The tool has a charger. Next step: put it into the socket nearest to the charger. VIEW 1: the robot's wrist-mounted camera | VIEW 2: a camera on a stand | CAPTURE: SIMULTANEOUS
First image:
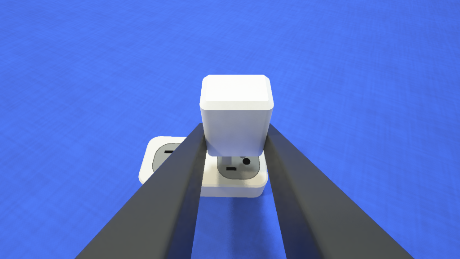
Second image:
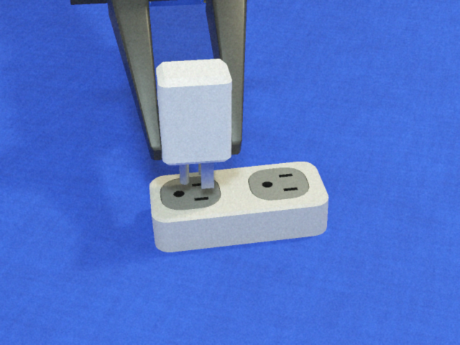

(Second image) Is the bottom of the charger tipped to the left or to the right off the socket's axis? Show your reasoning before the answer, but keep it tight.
Bottom at [196, 181]
50 mm back along its center line: [193, 93]
If it were straight, that would be at [189, 94]
The difference has a component of 4.1 px to the right
At about 2.13 px/mm, that's 4.1 / 2.13 = 1.9 mm
Its tail end leans asin(1.9 / 50) = 2° that way, so its bottom points to the left
So: Left
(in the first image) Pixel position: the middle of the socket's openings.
[238, 161]
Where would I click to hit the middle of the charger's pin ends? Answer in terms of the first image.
[234, 155]
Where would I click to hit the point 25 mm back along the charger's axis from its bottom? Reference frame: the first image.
[235, 135]
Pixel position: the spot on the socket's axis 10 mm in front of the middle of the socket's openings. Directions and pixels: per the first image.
[239, 154]
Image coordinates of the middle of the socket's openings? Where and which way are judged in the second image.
[190, 192]
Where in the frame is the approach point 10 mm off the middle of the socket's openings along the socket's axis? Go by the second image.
[189, 176]
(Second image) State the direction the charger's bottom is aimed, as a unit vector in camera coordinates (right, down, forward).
[0.00, 0.84, 0.55]
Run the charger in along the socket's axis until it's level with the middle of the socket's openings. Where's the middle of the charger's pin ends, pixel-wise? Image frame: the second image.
[196, 192]
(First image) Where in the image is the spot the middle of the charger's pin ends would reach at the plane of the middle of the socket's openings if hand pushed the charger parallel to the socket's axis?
[233, 160]
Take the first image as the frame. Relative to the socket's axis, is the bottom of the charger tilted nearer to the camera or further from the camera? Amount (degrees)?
Further, 1°
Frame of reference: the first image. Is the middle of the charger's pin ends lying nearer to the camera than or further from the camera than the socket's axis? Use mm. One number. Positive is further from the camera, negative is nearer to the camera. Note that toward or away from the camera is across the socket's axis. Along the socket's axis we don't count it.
0.0
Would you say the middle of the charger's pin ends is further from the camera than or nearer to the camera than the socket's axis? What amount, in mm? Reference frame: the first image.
0.0 mm
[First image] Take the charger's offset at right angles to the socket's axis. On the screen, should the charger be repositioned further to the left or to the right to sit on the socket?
It should be repositioned further to the right.
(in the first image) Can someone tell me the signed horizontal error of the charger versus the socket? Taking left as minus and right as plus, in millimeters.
-3.4 mm
